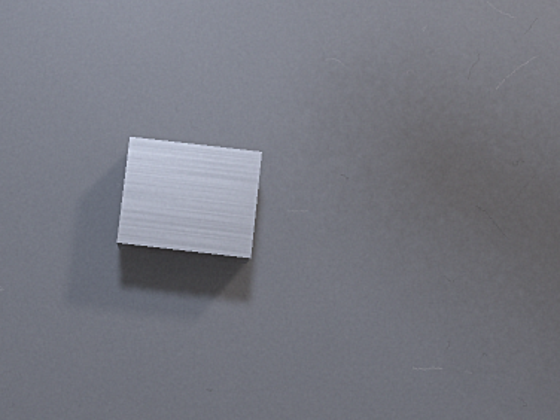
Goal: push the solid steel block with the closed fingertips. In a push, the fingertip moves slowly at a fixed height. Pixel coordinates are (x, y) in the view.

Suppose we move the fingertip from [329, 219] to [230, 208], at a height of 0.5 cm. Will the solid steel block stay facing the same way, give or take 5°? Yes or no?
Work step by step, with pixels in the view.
In the view, it goes mostly left.
The center of mass is at [188, 201].
The push's line passes through the center of mass.
Pushing left, through the center of mass, slides it with almost no turn.
Answer: Yes
